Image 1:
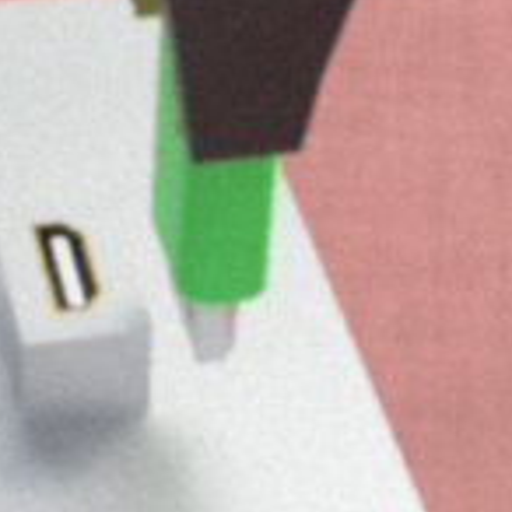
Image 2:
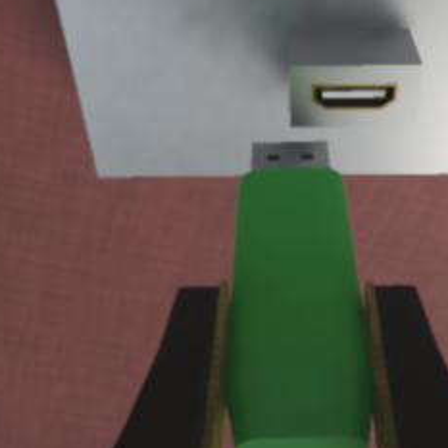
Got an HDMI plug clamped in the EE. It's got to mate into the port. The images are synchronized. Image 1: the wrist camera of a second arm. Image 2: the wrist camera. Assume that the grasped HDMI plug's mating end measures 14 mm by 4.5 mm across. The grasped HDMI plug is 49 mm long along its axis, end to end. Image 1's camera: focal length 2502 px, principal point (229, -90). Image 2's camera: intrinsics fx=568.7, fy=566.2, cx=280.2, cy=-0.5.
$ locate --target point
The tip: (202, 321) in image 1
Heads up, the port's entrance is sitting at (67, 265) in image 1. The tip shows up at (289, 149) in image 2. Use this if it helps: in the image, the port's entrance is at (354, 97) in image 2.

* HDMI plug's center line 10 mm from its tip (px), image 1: (207, 244)
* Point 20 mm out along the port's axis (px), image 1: (71, 114)
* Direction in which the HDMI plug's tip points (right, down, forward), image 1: [-0.06, 0.86, 0.50]
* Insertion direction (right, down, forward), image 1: [-0.05, 0.85, 0.52]
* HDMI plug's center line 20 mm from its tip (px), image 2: (293, 239)
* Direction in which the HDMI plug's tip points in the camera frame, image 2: [-0.02, -0.48, 0.88]
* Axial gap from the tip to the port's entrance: 0.3 mm
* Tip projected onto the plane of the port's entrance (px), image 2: (289, 148)
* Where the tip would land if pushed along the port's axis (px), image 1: (202, 323)

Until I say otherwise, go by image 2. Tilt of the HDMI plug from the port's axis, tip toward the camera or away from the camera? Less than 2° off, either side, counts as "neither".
neither

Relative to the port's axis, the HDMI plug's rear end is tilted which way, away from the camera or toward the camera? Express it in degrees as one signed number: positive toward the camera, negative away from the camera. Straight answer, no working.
-1

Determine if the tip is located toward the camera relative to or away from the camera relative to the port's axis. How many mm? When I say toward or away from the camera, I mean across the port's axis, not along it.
11.2 mm away

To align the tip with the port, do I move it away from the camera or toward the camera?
Toward

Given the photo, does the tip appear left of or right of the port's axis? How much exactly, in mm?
12.6 mm left
